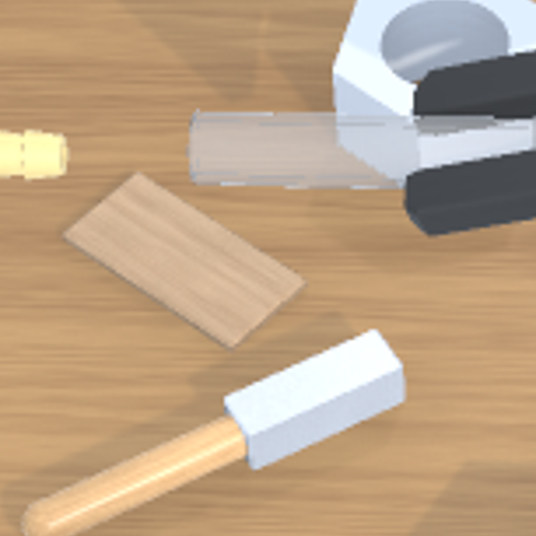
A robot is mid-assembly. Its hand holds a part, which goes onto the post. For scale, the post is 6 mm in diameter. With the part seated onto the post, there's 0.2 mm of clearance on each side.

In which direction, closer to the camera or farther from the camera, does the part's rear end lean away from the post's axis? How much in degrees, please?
0°
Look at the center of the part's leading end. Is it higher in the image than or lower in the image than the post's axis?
higher
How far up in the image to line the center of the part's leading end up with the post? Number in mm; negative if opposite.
-1
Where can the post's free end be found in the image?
(63, 155)
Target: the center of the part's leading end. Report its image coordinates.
(193, 147)
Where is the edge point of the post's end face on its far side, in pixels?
(67, 155)
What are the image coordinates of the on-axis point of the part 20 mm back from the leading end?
(359, 151)
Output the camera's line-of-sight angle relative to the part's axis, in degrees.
81
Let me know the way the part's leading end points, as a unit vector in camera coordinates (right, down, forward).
[-0.99, -0.04, 0.10]
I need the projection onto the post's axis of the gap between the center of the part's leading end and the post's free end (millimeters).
16
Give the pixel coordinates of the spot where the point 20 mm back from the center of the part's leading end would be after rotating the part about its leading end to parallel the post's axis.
(359, 151)
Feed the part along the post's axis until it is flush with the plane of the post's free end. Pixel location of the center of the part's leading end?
(64, 144)
